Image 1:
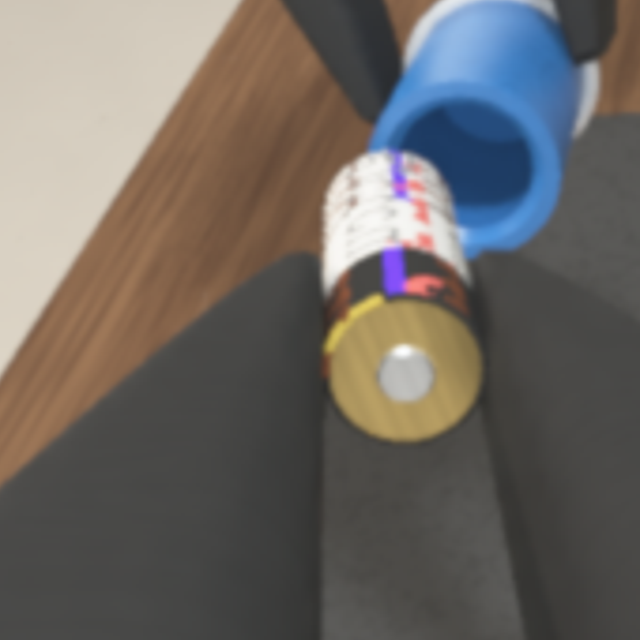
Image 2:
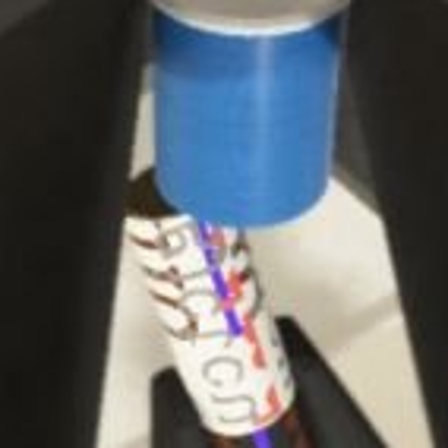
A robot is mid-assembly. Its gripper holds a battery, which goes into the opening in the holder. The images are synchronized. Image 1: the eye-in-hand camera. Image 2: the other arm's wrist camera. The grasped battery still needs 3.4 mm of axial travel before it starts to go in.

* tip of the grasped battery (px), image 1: [388, 212]
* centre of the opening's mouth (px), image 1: [462, 172]
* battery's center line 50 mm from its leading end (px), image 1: [405, 371]
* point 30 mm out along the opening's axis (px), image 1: [412, 299]
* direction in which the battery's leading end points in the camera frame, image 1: [0.01, -0.37, 0.93]
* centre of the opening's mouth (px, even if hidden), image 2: [241, 170]
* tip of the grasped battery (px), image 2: [171, 185]
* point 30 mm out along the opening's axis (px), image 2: [236, 342]
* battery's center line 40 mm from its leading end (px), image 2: [251, 415]
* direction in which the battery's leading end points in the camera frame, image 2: [-0.28, -0.85, -0.44]
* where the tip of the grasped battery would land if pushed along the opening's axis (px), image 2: [171, 165]
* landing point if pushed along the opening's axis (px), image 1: [394, 199]
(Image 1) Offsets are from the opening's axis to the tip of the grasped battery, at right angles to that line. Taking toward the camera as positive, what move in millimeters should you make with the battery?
7 mm
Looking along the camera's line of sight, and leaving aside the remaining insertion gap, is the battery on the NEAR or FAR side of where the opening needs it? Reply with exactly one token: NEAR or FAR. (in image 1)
FAR
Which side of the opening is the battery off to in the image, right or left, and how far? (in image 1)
Left, 6 mm
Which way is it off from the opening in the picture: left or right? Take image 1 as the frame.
Left
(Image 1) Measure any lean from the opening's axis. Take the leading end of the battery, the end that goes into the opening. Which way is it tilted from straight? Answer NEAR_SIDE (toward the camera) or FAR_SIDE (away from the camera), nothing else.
FAR_SIDE
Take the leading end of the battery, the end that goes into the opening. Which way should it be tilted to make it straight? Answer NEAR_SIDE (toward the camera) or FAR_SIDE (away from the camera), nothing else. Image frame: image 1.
NEAR_SIDE
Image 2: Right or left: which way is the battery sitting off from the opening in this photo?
left
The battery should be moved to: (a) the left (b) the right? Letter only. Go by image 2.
b
